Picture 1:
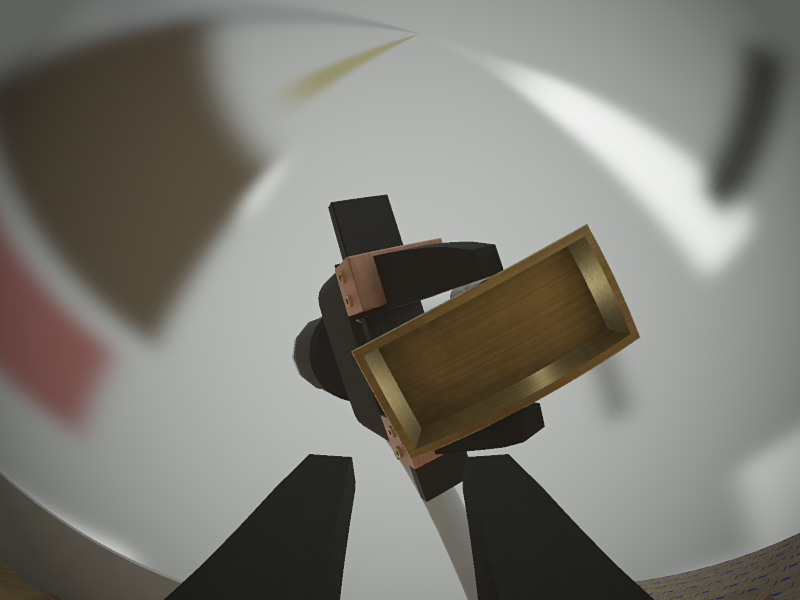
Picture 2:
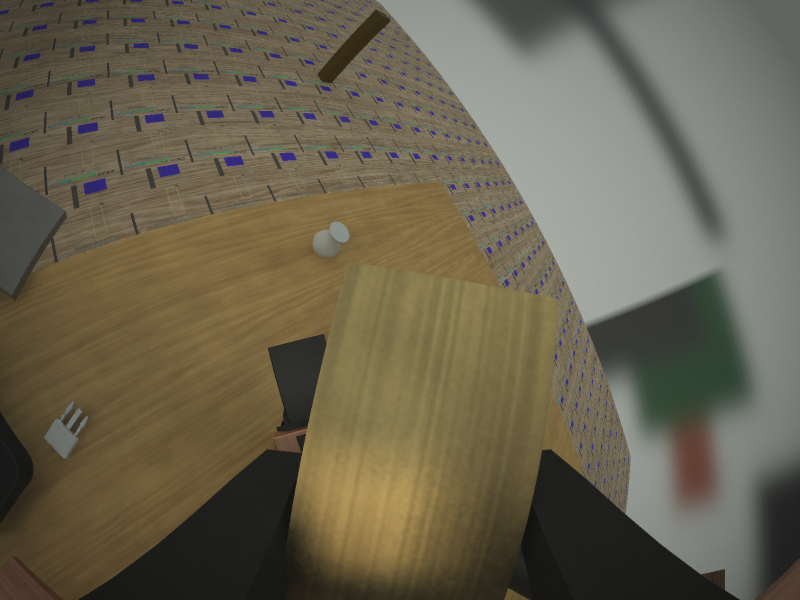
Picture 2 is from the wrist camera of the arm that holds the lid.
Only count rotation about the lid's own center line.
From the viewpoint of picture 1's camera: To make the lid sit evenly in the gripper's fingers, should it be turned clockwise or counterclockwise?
clockwise
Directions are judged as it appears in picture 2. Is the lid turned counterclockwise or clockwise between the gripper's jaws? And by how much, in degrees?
11° clockwise
